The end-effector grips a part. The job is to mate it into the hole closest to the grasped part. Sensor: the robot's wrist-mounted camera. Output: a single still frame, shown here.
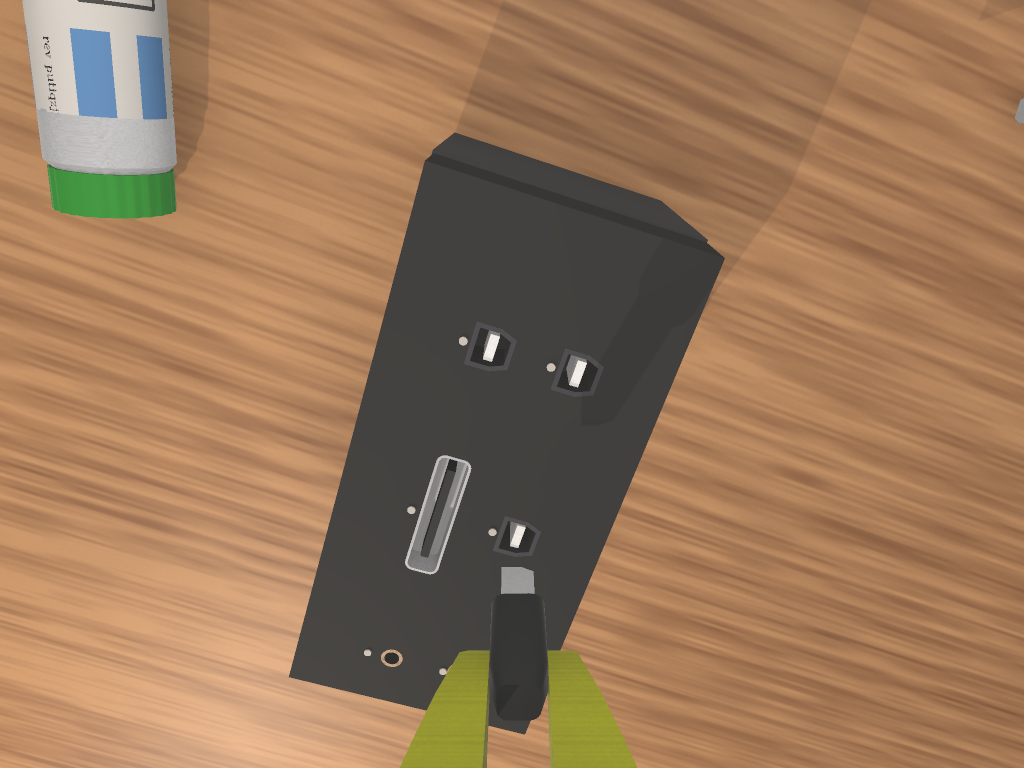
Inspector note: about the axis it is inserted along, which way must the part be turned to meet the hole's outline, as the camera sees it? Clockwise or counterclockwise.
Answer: clockwise
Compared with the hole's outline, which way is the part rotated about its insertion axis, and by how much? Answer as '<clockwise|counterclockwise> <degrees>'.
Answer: counterclockwise 18
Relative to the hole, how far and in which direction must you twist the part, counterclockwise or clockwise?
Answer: Twist it 18° clockwise.
